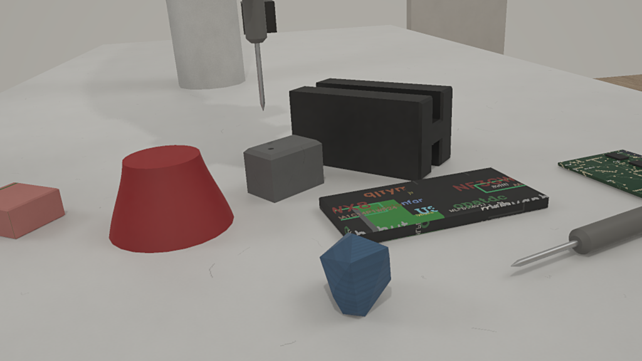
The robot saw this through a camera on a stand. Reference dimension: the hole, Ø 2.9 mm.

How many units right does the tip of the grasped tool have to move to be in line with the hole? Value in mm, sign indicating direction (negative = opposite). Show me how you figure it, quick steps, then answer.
Leading end at (263, 111), hole at (271, 148)
Gap along the axis ≈ 18.2 mm
Pushed straight in, it lands at (266, 149)
Its miss has a component of 4.2 px left
Scale that way ≈ 2.17 px/mm
Offset = 4.2 / 2.17 = 1.9 mm
Answer: 1.9
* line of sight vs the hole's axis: 73°
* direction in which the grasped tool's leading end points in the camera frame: [0.05, 0.93, 0.35]
